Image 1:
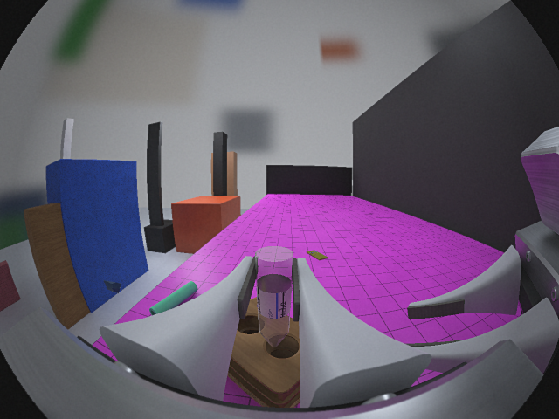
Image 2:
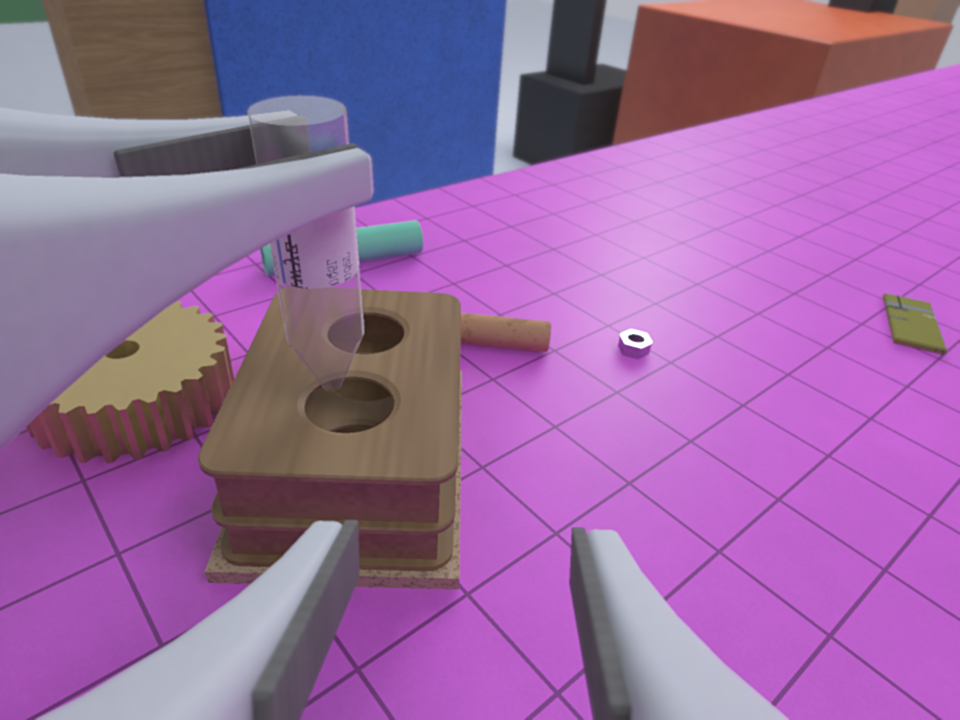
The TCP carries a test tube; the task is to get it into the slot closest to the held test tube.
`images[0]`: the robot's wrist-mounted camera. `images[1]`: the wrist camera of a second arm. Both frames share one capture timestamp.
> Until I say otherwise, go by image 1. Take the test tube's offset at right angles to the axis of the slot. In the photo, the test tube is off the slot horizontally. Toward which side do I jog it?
The right side
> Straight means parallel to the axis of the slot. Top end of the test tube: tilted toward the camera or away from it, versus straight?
Toward
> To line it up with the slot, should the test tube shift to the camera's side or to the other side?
the other side
